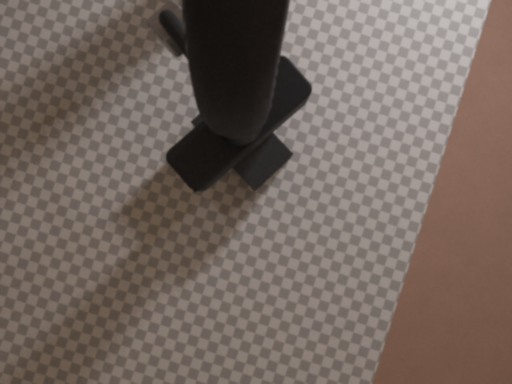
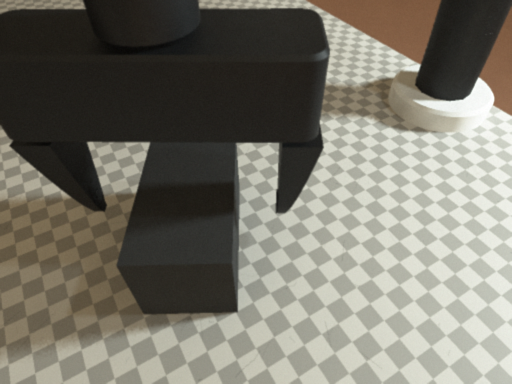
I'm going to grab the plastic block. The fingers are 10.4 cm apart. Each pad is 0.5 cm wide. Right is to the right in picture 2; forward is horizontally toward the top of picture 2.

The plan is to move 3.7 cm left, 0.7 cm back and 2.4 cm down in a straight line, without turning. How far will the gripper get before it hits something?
About 3.0 cm
